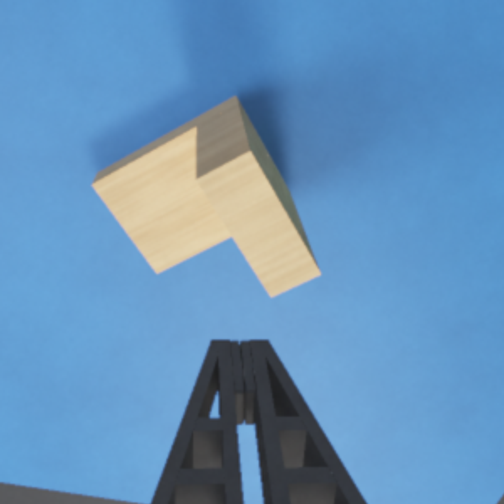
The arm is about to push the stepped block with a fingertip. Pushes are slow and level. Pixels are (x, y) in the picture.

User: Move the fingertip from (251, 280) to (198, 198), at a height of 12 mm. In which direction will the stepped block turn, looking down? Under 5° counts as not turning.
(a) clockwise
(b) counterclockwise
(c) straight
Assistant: a
